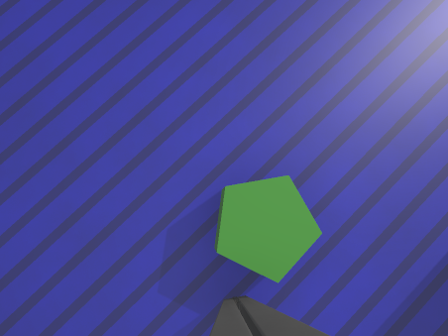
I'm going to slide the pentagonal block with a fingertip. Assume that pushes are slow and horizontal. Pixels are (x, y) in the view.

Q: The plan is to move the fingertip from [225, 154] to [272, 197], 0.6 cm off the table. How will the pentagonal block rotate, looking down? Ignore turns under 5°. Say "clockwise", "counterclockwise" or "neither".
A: clockwise
